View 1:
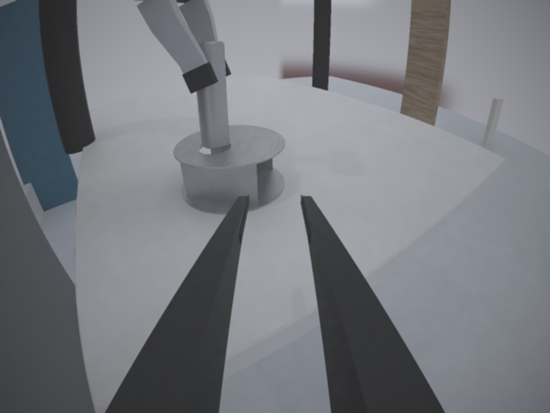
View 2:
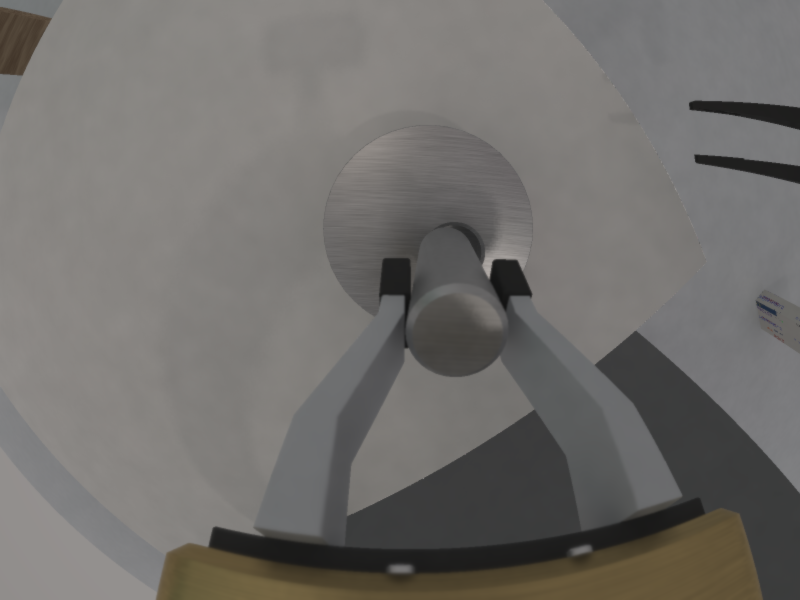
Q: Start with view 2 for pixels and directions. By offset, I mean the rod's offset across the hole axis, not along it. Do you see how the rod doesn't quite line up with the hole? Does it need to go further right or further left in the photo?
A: It needs to go further right.

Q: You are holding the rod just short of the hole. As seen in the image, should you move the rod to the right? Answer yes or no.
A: Yes

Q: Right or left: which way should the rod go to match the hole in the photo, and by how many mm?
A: Right, 4.8 mm

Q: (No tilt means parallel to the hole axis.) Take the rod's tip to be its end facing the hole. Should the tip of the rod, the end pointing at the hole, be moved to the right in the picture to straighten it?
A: No
